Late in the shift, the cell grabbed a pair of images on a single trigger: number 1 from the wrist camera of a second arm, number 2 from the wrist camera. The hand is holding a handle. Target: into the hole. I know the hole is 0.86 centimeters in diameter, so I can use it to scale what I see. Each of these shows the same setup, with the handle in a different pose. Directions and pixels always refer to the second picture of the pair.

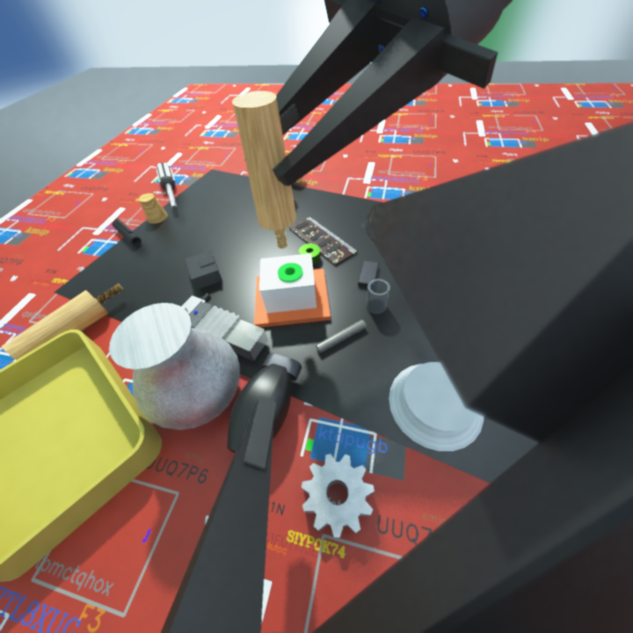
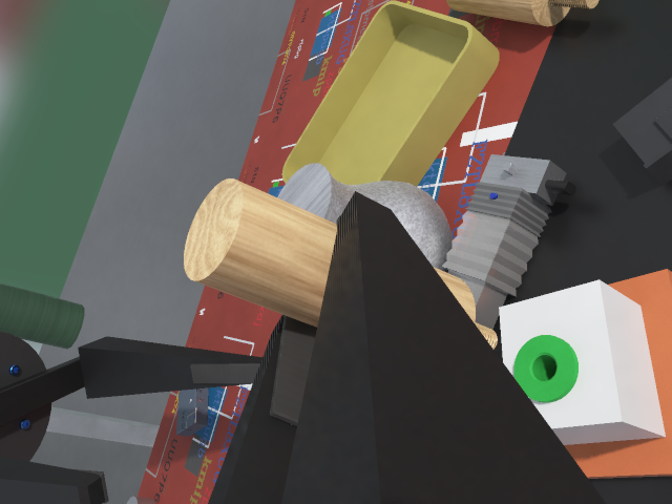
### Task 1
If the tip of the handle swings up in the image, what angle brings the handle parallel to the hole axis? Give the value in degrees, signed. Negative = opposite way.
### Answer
0.0
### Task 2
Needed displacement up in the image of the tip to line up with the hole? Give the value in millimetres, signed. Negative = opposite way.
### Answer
-0.9
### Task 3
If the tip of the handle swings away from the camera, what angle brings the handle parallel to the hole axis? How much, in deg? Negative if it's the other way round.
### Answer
0.0
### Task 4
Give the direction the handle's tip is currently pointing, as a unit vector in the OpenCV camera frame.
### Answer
[0.74, 0.33, 0.58]

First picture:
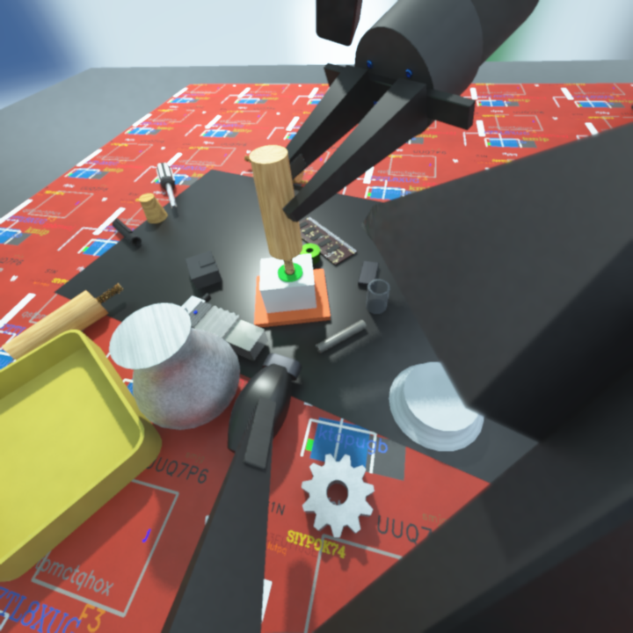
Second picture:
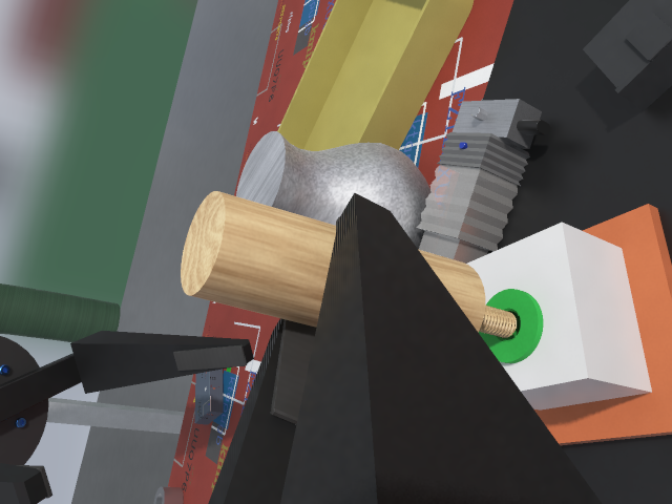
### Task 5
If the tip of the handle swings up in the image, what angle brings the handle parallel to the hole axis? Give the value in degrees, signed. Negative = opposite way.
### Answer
0.0
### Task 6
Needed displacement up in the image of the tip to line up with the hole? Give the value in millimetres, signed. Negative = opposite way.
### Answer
0.0
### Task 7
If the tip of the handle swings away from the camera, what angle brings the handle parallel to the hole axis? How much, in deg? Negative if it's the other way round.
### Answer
0.0
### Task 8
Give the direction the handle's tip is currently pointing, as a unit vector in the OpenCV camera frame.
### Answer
[0.82, 0.25, 0.52]

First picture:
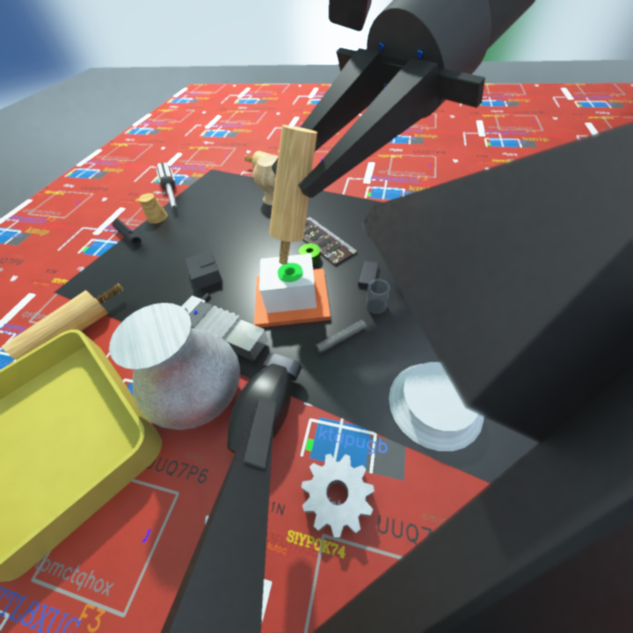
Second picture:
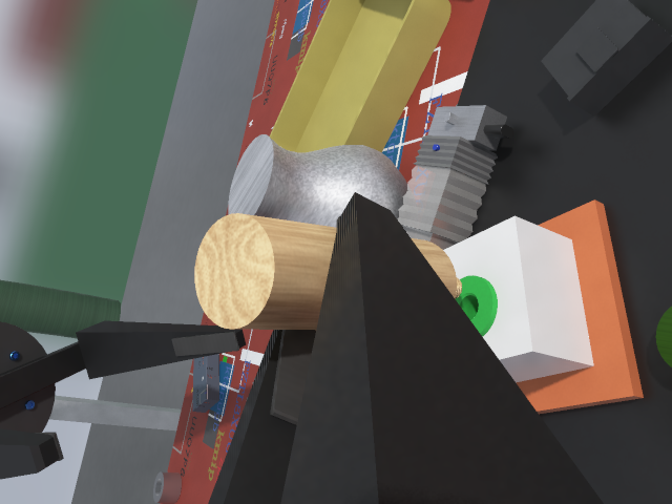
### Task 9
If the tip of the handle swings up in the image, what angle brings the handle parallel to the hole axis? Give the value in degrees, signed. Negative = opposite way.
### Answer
-5.8
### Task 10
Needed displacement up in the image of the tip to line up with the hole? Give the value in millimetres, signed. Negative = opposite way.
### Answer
-4.8
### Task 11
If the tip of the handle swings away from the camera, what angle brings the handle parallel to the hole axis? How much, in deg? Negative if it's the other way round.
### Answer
-21.5
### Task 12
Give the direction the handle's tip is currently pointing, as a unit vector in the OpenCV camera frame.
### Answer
[0.61, 0.08, 0.79]
